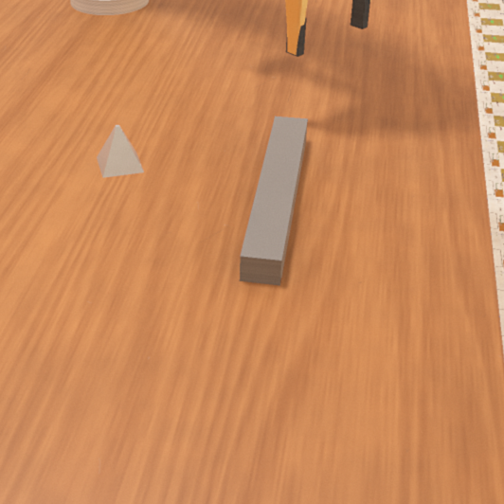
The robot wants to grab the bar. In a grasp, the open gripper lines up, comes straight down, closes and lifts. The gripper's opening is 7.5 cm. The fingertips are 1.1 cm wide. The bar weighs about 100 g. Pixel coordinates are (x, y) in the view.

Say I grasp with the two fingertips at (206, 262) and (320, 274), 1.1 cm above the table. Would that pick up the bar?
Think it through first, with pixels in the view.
Way in: clear.
The fingers overlap it by 1.0 cm from their tips.
Width at the pads: 2.6 cm
Once gripped, the pads press on it head-on.
Weight: about 100 g
Center of mass: (277, 191), 9.8 cm horizontally from the middle of where it's gripped
The pads can hold that.
Answer: Yes
